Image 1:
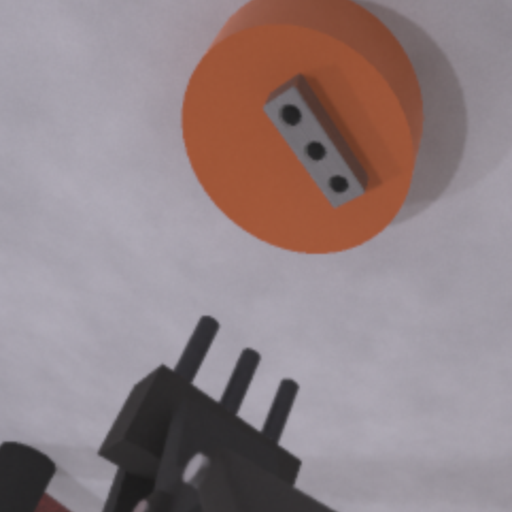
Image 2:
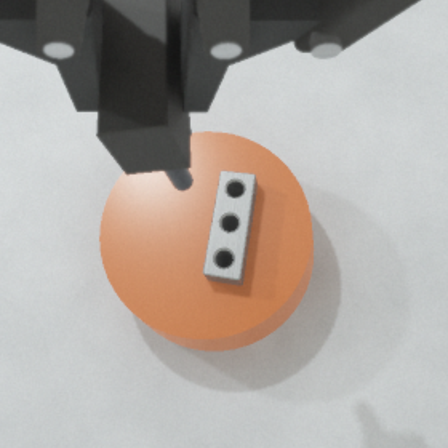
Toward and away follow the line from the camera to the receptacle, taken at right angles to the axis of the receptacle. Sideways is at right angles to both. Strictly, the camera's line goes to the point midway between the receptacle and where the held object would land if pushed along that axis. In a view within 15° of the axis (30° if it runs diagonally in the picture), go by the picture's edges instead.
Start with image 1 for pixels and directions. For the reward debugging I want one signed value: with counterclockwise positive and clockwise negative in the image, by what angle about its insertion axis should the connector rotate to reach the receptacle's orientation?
-12°
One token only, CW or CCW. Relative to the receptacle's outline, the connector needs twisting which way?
CW
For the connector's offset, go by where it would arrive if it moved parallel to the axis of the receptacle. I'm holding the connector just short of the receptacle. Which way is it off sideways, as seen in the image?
Right.
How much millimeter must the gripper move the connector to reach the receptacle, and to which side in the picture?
3.3 mm to the left
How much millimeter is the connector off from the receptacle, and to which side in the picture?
3.3 mm to the right
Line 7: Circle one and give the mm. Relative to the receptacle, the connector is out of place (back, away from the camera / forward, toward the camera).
Back, away from the camera, 2.8 mm
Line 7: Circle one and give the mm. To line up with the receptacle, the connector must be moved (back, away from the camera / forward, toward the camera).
Forward, toward the camera, 2.8 mm
